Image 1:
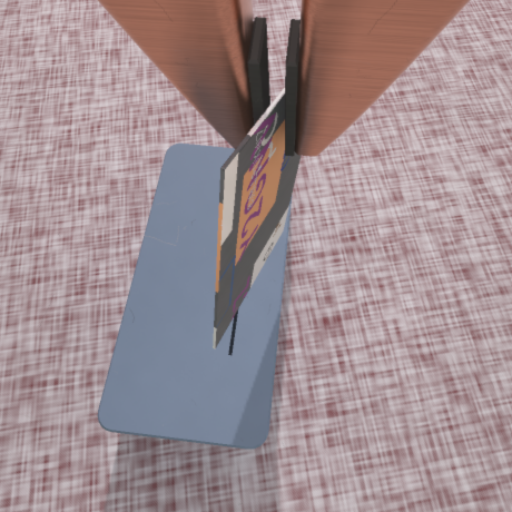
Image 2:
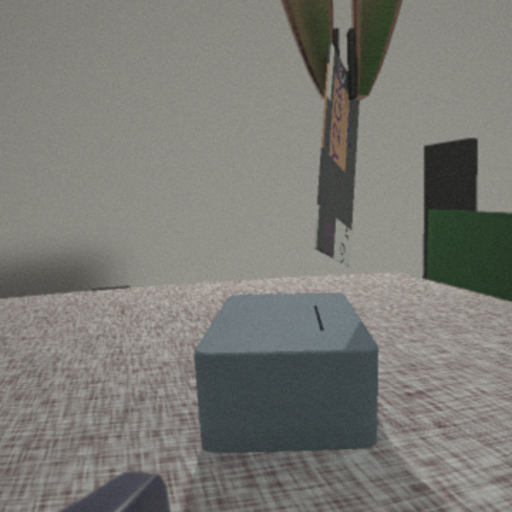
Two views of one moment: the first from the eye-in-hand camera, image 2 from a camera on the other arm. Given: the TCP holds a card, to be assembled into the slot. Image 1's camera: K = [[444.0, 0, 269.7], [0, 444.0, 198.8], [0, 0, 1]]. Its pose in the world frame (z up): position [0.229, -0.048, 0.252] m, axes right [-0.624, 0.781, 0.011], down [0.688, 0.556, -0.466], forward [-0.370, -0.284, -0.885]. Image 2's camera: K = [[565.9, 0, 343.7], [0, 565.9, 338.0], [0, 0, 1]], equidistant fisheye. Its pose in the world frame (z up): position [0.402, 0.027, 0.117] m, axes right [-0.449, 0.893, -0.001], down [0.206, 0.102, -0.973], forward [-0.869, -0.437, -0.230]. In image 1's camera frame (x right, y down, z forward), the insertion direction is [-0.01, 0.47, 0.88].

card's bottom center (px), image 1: (251, 283)
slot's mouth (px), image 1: (239, 287)
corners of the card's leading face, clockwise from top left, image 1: (279, 232), (281, 233), (217, 345), (214, 344)
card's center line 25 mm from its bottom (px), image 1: (258, 245)
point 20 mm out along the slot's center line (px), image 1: (237, 272)
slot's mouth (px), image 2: (318, 317)
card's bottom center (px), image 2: (333, 258)
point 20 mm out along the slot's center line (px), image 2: (318, 270)
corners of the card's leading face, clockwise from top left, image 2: (314, 249), (317, 249), (349, 266), (347, 266)
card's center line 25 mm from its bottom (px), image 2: (337, 200)
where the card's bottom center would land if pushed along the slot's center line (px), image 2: (334, 319)
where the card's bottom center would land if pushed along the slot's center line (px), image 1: (253, 302)
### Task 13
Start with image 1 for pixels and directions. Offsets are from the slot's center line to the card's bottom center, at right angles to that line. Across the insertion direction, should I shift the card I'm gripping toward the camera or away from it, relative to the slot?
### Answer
I should shift it away from the camera.
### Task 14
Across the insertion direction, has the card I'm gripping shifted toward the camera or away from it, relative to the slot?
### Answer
It has shifted toward the camera.
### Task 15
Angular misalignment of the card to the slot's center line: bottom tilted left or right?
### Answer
left
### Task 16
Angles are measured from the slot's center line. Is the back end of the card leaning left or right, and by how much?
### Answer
Right, 8°
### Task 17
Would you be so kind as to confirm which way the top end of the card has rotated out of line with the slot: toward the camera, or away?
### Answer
Away
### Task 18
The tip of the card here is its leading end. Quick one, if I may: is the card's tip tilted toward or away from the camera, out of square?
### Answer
Toward
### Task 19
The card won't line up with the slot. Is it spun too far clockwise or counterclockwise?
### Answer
It's spun 20° too far clockwise.
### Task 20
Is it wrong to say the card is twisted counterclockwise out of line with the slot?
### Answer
Yes
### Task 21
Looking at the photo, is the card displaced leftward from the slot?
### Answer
No
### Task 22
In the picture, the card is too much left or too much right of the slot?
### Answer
Too much right
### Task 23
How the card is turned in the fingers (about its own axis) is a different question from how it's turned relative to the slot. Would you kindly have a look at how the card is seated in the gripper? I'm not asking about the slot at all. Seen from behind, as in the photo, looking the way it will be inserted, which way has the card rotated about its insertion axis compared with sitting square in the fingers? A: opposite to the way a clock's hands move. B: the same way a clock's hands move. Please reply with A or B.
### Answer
B
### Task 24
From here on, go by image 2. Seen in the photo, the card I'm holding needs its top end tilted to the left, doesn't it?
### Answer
Yes
